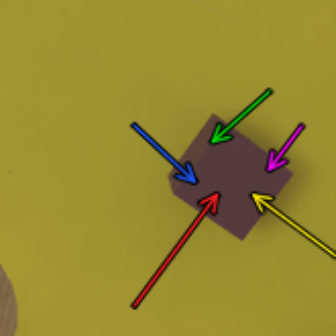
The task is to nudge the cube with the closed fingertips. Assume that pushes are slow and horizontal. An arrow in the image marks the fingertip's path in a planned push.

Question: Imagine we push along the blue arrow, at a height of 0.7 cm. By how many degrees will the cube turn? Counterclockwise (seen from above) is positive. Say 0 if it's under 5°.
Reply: 33
